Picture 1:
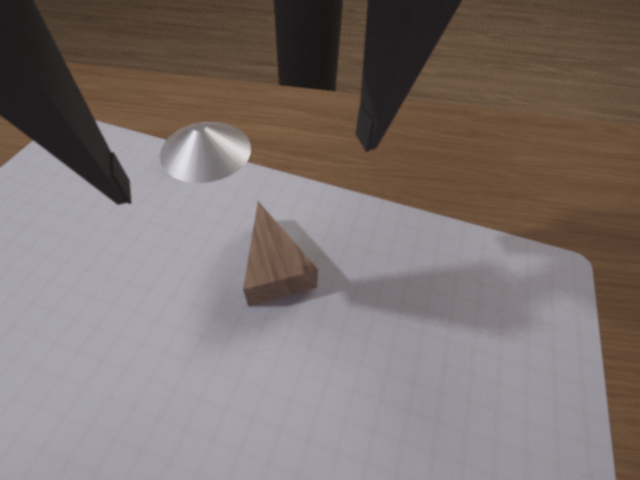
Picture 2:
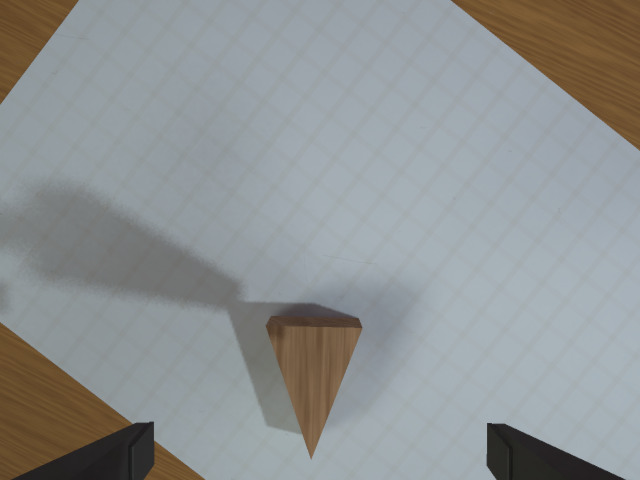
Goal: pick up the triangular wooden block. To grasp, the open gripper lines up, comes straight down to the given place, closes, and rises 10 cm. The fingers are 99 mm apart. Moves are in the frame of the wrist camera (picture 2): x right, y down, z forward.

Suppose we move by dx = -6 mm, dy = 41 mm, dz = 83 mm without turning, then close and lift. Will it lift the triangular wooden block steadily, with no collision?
Yes
